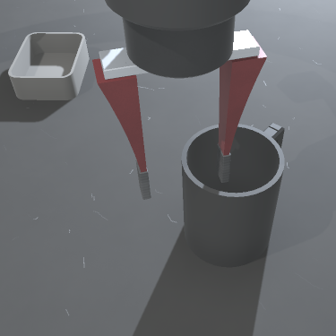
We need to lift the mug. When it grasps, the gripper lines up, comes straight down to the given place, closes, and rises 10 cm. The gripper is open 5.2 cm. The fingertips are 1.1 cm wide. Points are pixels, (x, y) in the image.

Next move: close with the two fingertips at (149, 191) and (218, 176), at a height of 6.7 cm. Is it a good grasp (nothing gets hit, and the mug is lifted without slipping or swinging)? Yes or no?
Yes
